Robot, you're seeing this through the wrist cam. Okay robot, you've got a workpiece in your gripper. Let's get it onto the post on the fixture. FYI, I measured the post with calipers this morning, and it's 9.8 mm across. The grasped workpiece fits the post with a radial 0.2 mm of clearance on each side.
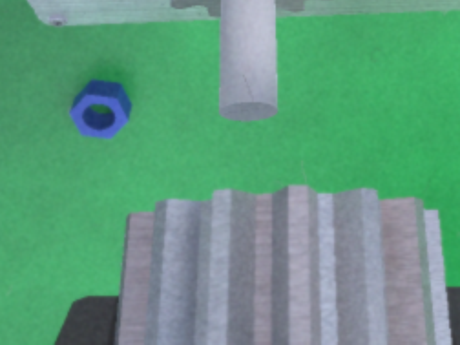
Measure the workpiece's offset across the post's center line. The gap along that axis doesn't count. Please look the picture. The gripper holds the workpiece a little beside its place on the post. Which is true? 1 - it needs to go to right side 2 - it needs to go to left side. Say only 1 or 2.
2
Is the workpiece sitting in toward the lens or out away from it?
in
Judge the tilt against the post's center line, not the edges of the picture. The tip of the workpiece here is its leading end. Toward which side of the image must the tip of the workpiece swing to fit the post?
Left
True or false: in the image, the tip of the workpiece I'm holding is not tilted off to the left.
True
